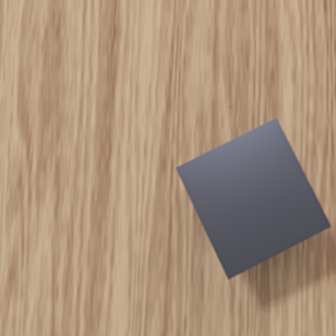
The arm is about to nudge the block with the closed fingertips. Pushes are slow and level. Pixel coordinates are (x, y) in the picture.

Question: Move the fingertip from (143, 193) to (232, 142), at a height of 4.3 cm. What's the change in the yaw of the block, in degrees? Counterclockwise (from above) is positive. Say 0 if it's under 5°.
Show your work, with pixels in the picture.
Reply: In the picture, it goes mostly right.
The center of mass is at (256, 196).
The push's line passes above the center of mass.
Pushing right, above the center of mass, turns it clockwise.
Answer: -44
